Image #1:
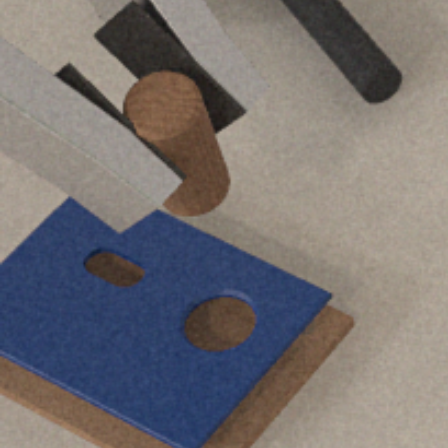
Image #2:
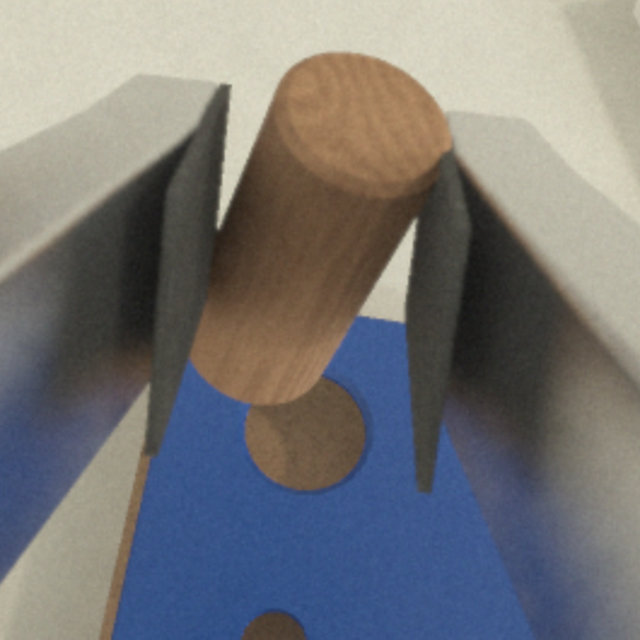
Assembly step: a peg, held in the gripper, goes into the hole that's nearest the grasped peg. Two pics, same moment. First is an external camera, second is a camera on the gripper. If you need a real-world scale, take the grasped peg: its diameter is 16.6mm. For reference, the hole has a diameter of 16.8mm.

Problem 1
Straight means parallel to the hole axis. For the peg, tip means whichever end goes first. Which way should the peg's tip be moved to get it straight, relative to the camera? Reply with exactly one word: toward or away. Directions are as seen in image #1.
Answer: toward
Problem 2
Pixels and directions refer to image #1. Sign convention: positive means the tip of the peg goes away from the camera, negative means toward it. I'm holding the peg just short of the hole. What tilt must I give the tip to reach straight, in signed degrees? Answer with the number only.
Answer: -14
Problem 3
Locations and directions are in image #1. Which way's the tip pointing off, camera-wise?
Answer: Away from the camera.
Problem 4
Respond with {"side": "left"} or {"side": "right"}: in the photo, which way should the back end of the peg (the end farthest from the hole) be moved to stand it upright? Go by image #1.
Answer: {"side": "right"}
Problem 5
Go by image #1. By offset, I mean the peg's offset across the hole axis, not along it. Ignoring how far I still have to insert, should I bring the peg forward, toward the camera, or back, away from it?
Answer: I should bring it forward.
